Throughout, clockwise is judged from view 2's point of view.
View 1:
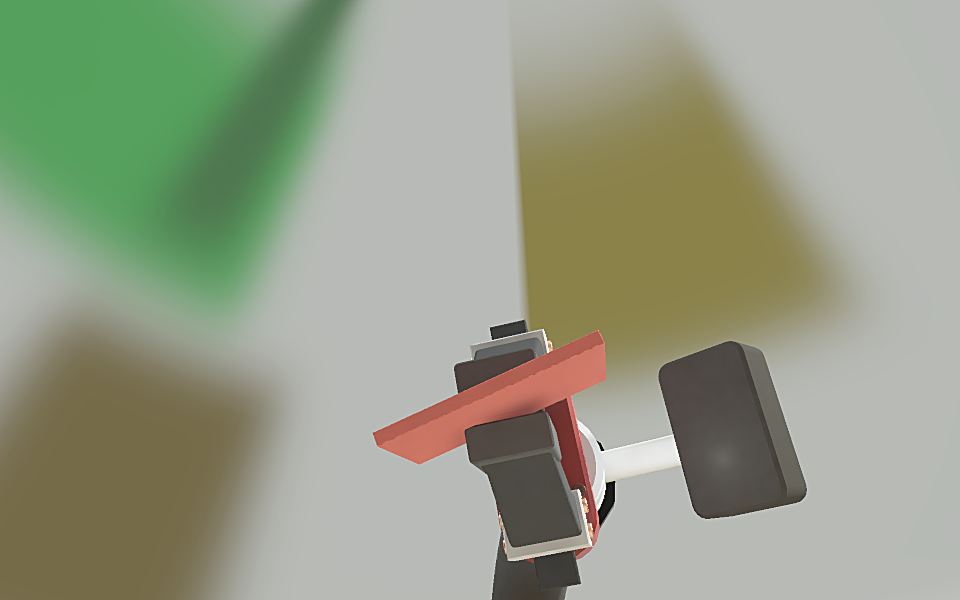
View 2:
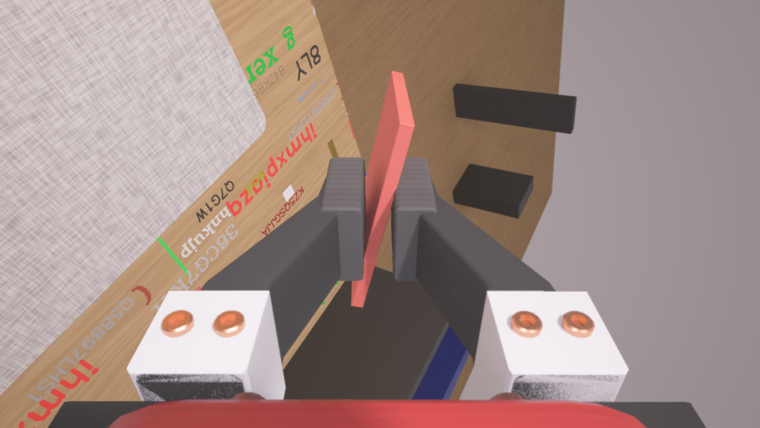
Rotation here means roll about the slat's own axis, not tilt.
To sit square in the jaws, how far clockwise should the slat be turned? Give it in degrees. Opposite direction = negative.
-13

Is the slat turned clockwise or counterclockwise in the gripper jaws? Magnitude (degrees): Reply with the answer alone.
Clockwise, 13 degrees
